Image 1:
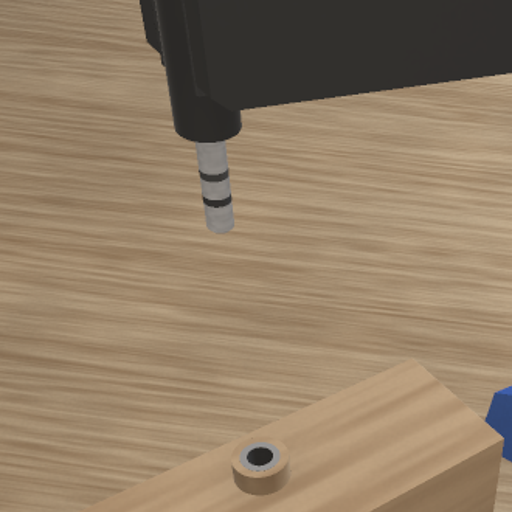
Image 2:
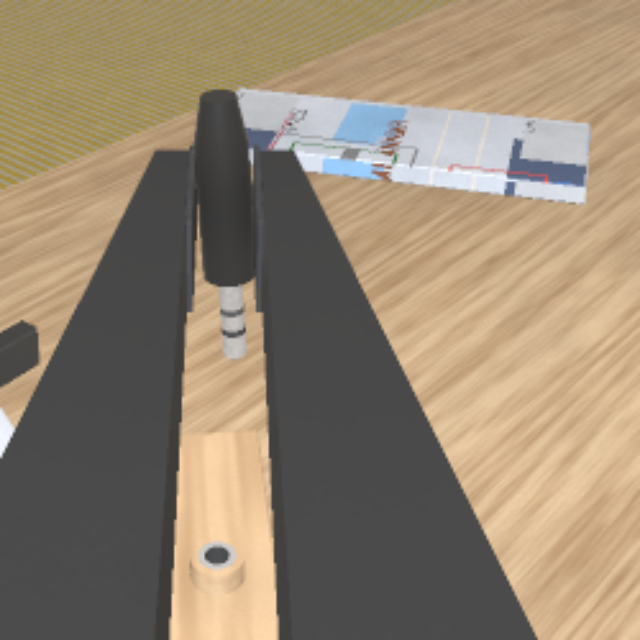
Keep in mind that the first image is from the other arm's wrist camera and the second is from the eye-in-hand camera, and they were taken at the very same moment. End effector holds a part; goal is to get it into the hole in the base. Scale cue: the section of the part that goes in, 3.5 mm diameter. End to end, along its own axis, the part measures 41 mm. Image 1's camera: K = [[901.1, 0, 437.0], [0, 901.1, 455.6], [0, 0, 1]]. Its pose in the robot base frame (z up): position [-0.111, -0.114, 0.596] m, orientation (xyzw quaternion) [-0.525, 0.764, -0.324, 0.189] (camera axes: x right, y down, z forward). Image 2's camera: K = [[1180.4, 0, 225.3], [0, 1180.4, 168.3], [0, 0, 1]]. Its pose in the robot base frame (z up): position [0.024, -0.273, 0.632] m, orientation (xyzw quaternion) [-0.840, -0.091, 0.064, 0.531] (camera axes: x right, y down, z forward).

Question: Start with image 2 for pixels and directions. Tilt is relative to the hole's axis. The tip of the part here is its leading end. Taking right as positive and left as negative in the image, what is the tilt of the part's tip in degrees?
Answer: 3°
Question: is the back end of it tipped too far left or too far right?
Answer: left
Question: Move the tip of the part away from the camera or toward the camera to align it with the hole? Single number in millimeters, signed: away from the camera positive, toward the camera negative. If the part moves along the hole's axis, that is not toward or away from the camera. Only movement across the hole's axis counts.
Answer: 0.1
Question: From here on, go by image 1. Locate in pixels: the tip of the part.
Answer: (220, 228)
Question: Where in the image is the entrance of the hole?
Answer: (259, 456)
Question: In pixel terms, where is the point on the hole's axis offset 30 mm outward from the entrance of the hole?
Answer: (239, 300)
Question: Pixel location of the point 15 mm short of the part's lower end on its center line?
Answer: (207, 117)
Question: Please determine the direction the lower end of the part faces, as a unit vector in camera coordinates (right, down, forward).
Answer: [-0.07, 0.66, 0.75]
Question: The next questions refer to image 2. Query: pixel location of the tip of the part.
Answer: (235, 354)
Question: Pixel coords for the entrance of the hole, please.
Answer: (217, 555)
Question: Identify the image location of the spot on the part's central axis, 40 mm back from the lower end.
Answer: (218, 106)
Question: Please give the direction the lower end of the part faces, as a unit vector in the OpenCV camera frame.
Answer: [0.06, 0.90, 0.42]
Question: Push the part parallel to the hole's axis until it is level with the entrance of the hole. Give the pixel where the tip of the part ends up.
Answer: (237, 555)
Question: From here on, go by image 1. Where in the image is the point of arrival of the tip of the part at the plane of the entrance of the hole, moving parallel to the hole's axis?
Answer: (250, 444)
